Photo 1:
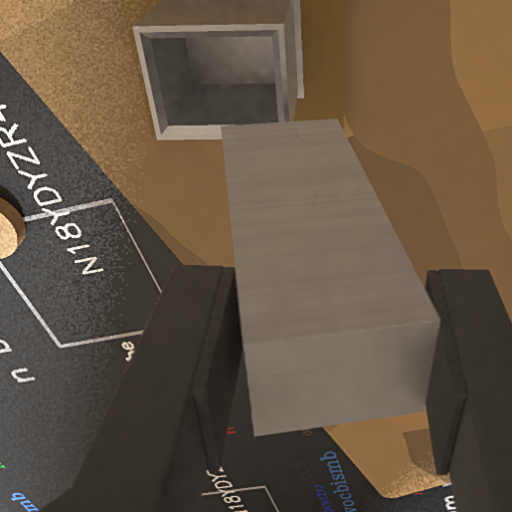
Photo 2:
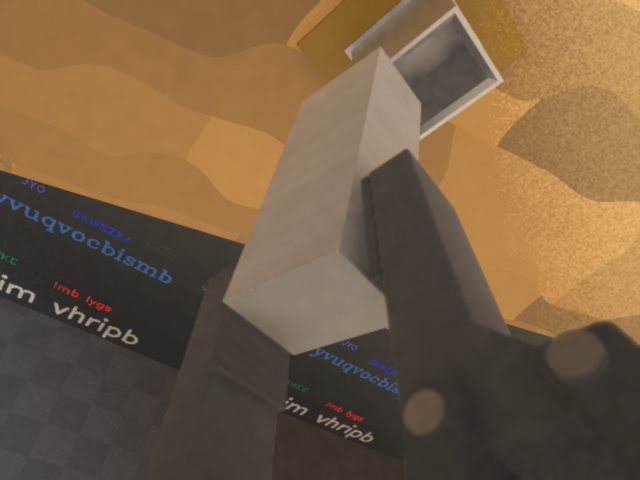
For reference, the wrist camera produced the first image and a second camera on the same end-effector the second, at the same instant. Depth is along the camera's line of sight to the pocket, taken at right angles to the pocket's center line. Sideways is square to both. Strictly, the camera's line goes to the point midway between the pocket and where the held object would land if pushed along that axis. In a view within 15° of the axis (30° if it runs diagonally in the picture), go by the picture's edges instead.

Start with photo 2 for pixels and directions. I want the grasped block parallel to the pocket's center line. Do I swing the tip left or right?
Left

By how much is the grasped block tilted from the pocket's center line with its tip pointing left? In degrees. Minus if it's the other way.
-11

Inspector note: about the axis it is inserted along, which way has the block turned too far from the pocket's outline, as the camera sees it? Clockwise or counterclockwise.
clockwise

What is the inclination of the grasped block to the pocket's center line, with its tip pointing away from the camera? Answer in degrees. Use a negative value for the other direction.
-3

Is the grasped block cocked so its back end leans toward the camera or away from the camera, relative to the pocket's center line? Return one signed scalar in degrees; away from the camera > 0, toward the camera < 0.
3
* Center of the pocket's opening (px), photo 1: (216, 85)
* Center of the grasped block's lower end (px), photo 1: (281, 161)
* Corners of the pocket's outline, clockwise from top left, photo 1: (148, 40), (271, 38), (278, 126), (166, 128)
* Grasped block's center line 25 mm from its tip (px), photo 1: (294, 207)
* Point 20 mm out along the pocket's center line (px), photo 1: (202, 112)
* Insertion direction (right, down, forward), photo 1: [0.02, -0.63, 0.78]
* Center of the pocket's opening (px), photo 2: (429, 84)
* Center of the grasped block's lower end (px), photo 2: (360, 102)
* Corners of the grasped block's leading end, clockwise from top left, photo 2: (302, 100), (380, 46), (421, 103), (344, 148)
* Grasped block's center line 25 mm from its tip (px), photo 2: (350, 147)
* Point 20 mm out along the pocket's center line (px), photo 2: (439, 108)
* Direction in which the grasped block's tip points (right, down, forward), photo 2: [0.17, -0.71, 0.69]
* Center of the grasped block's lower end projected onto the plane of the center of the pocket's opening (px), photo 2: (358, 84)
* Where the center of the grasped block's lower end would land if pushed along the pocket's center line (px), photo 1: (285, 138)
